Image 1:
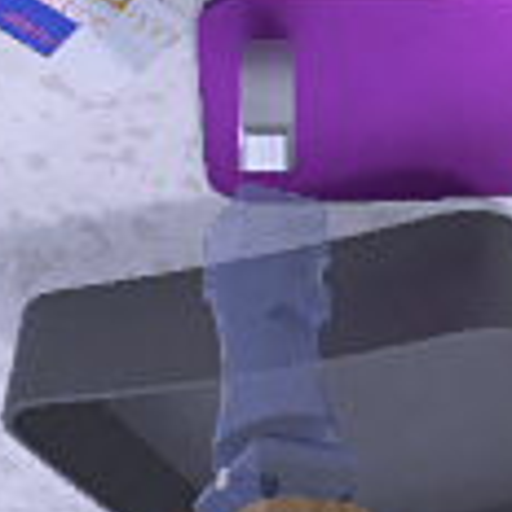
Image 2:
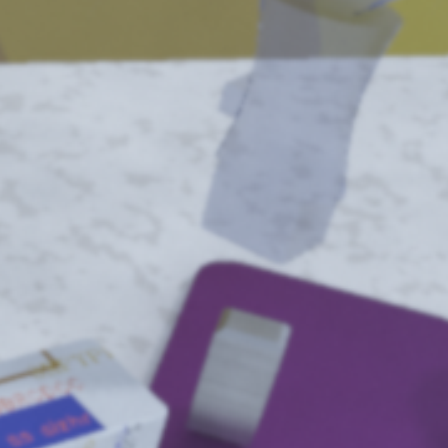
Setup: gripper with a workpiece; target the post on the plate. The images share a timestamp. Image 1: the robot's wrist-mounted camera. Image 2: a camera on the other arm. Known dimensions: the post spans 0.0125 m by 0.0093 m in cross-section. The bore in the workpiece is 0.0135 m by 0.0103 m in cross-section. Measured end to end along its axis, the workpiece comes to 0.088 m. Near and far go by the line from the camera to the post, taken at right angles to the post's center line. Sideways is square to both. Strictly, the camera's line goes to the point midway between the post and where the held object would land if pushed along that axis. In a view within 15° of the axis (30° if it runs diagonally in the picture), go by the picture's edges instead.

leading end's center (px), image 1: [263, 222]
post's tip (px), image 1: [265, 153]
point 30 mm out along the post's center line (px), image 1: [262, 290]
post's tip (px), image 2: [254, 325]
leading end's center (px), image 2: [261, 234]
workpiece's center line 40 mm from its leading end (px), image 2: [325, 17]
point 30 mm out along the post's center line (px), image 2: [302, 185]
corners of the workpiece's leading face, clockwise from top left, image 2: [197, 226], [242, 203], [325, 242], [281, 267]
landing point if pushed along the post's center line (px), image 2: [233, 319]
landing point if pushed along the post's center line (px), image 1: [265, 139]

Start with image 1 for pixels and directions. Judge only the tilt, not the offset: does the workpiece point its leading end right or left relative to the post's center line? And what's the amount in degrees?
left, 3 deg

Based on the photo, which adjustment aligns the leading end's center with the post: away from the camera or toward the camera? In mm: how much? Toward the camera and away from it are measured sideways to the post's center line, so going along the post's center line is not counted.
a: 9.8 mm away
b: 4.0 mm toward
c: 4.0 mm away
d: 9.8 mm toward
c

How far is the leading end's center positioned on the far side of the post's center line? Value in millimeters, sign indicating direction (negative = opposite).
-4.0

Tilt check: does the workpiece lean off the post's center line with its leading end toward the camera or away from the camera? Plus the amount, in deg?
away, 1 deg

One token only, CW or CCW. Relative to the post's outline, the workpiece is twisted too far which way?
CW

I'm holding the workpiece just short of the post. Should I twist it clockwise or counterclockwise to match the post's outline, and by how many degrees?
Counterclockwise, 24 degrees.
